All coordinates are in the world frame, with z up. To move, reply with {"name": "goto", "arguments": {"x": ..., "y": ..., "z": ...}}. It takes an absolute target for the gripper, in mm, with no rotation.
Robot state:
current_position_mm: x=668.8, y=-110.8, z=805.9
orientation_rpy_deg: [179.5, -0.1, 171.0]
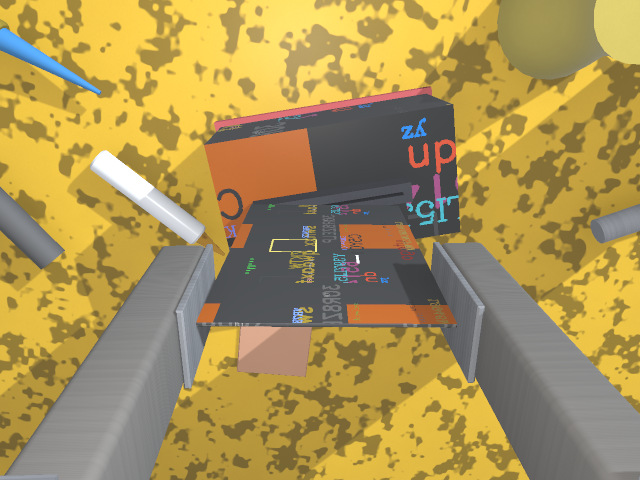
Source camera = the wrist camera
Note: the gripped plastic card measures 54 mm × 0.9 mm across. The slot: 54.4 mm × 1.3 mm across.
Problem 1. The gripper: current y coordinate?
-110.8 mm
